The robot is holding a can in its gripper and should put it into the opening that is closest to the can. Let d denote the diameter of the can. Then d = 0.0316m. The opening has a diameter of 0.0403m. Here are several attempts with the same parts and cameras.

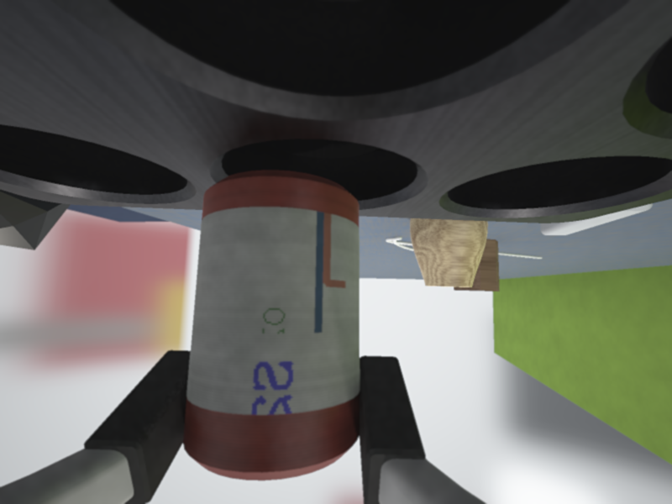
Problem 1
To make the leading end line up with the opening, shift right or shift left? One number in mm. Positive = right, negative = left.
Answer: 7.5
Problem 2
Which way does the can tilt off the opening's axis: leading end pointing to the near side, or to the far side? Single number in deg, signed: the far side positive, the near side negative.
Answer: 4
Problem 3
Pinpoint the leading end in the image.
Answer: (284, 197)
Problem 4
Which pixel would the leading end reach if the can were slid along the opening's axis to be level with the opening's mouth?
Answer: (285, 185)
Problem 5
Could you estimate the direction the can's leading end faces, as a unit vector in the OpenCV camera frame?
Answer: [0.01, -0.99, 0.17]

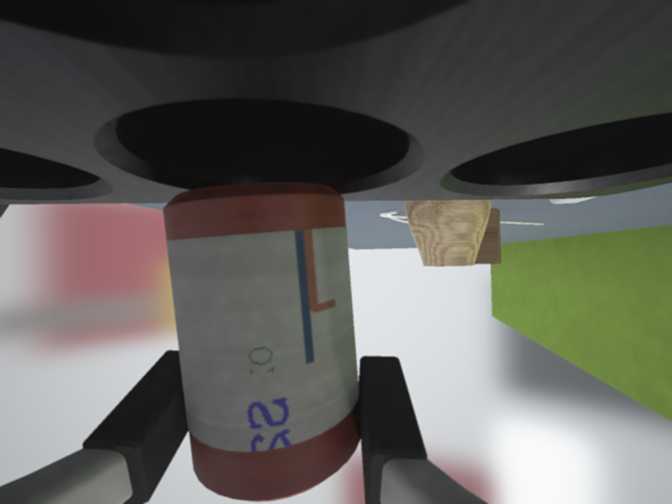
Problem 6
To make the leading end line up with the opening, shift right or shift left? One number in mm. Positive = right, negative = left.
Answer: 2.8
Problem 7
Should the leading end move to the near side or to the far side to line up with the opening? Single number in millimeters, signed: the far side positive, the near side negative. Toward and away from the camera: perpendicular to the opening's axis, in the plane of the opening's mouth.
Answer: -10.8
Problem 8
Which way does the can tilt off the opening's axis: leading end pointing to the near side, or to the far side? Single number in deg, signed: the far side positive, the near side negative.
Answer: -4
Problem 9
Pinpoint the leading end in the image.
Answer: (258, 194)
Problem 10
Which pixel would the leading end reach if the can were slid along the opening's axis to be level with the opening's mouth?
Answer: (258, 186)
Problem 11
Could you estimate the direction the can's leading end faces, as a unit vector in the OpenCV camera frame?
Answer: [-0.08, -0.99, -0.07]
